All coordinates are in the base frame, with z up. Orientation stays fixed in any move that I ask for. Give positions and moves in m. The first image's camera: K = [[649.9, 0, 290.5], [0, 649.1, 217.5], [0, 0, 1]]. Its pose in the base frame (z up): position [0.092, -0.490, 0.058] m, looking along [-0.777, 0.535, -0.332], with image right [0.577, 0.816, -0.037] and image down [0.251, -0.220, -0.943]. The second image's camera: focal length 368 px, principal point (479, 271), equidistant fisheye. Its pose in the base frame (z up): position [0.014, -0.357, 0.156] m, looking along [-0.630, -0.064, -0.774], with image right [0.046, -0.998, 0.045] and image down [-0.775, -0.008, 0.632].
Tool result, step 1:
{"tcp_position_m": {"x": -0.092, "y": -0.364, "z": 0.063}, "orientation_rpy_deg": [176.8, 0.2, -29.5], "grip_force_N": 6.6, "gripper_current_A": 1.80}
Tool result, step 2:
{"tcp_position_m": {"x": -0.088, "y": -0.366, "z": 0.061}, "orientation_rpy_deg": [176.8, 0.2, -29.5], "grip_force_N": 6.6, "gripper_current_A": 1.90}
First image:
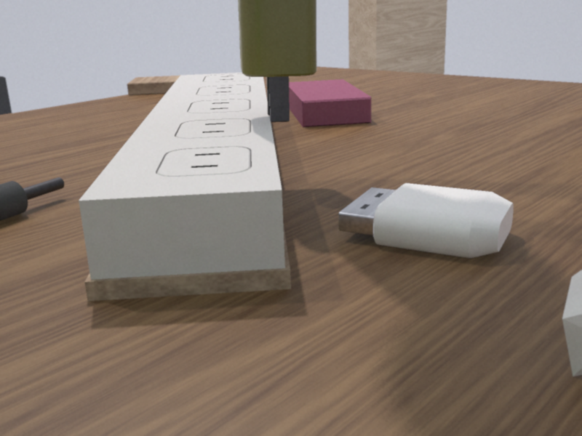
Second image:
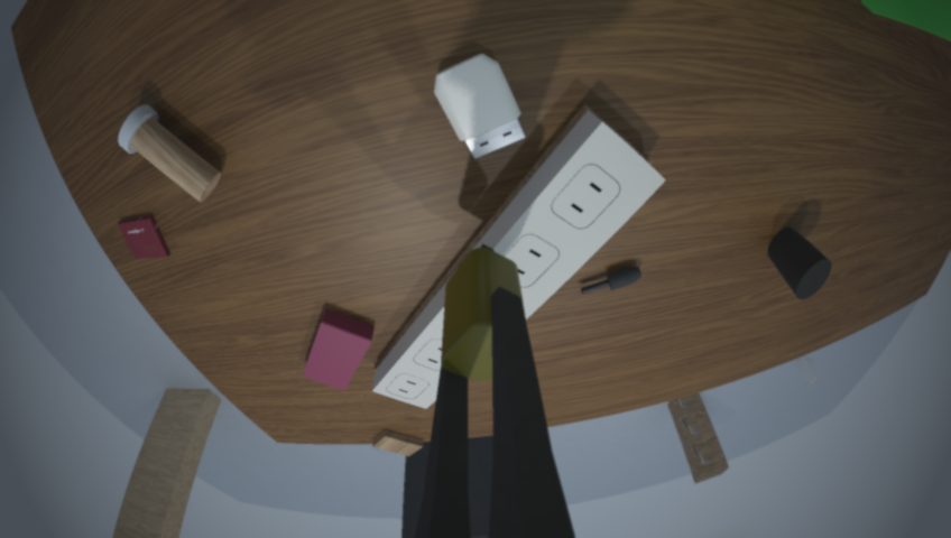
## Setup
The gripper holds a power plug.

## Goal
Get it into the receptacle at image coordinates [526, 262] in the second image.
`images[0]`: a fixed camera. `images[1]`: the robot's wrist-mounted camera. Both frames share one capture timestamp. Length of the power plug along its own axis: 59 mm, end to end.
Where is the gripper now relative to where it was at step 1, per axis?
{"x": 0.004, "y": -0.002, "z": -0.002}

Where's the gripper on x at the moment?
-0.088 m
